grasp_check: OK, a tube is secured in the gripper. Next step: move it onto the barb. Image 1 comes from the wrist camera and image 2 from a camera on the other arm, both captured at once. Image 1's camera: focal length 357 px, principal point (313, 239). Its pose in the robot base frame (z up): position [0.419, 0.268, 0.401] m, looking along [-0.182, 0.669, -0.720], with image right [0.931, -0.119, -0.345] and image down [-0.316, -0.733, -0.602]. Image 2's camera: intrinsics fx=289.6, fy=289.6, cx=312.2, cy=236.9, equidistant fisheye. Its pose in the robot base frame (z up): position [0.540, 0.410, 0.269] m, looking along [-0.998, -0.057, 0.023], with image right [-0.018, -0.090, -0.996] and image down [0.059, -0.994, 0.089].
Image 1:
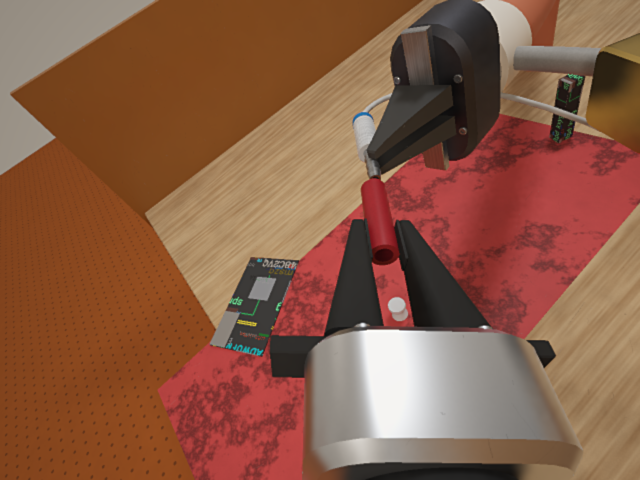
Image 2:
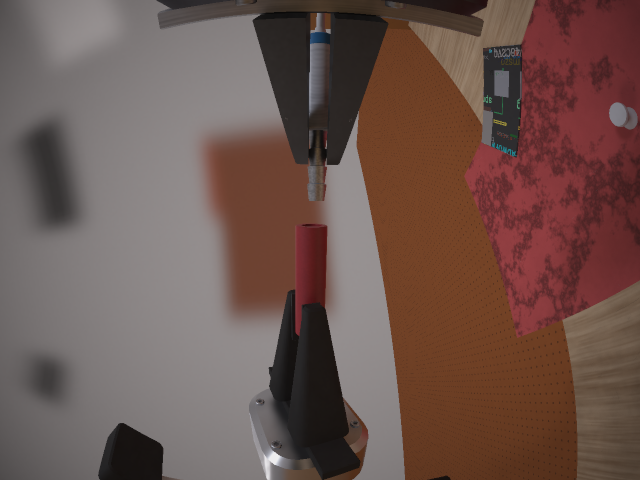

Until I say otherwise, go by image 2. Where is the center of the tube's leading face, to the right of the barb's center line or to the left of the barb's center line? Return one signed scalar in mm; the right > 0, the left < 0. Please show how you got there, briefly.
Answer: Leading end at (311, 225), barb at (316, 200)
Gap along the axis ≈ 10.0 mm
Pushed straight on, it lands at (312, 200)
Its miss has a component of 4.4 px to the left
Scale that way ≈ 2.5 px/mm
Offset = 4.4 / 2.5 = 1.8 mm
Final answer: -1.8
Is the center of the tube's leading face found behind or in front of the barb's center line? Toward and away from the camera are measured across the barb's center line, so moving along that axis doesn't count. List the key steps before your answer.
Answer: Image 2: leading end at (311, 225), barb at (316, 200)
Image 1: leading end at (372, 188), barb at (375, 179)
Let g be the gap along the axis, d the offset away from image 2's camera, and s the offset to the right in image 2
s ≈ -1.8 mm
In image 2 it looks 9.9 mm out along the axis: 1.0 g - 0.02 d = 9.9
In image 1 it looks -2.2 mm across the axis (right is positive): -1.0 d + 0.06 s = -2.2
Solving: g = 9.9 mm, d = 2.1 mm
Final answer: Behind
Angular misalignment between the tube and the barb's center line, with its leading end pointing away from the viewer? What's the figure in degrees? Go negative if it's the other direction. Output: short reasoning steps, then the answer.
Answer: Leading end at (311, 225)
30 mm back along its center line: (310, 294)
If it were straight, that would be at (309, 295)
The difference has a component of 0.6 px away from the viewer
At about 0.79 px/mm, that's 0.6 / 0.79 = 0.8 mm
Its tail end leans asin(0.8 / 30) = 2° that way, so its leading end points toward the viewer
Final answer: -2
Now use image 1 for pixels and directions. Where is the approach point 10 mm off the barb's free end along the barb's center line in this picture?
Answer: (377, 190)
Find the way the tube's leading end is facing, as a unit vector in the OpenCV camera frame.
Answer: [0.02, -0.69, 0.72]
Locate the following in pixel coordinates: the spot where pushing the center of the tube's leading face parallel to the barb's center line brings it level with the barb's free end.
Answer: (370, 177)
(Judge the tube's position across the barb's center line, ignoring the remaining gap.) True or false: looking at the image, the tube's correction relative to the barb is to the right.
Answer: True
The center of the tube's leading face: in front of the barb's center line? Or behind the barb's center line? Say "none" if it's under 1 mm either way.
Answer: In front
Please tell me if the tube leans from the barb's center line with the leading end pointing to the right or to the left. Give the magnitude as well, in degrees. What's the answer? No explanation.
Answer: Right, 1 degree
